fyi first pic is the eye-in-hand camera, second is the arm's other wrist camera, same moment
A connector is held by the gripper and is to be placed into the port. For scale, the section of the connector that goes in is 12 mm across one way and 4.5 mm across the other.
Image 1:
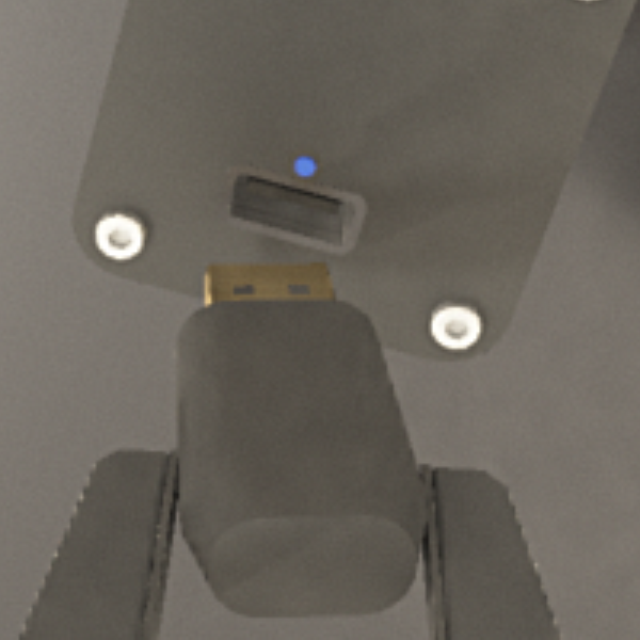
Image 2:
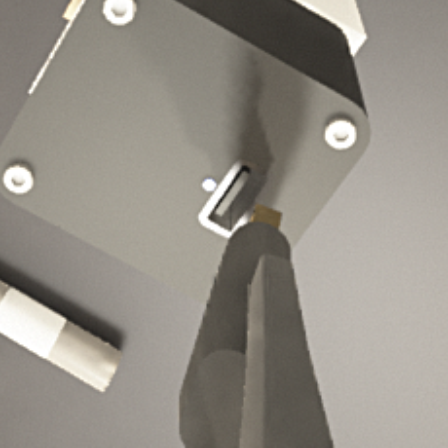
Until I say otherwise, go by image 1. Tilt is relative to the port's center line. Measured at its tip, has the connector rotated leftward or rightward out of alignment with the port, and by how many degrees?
Leftward, 7°

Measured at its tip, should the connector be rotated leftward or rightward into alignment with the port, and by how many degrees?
Rightward, 7°

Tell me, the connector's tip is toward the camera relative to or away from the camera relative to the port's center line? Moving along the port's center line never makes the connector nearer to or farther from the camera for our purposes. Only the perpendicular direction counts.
away

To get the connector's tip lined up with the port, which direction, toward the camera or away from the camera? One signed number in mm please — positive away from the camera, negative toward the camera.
-5

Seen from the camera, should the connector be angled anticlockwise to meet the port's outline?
No

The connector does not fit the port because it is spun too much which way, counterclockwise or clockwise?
counterclockwise

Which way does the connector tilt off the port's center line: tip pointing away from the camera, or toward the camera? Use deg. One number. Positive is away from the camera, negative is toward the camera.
8

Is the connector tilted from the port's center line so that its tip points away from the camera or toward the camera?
away
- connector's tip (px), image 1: (266, 283)
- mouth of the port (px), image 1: (291, 209)
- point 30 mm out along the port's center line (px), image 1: (280, 407)
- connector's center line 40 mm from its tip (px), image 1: (309, 547)
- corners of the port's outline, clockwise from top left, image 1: (238, 172), (357, 204), (343, 246), (225, 214)
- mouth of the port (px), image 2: (236, 198)
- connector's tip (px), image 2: (258, 239)
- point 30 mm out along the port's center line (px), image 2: (230, 321)
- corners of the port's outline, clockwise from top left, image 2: (243, 163), (269, 178), (230, 232), (204, 218)
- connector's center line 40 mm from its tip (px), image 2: (223, 395)
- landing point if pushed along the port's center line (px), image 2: (258, 216)
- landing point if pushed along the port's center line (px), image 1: (269, 246)

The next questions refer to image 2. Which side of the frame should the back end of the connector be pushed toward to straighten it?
Right

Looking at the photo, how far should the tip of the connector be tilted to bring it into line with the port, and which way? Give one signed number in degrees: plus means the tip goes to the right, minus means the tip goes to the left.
-6°
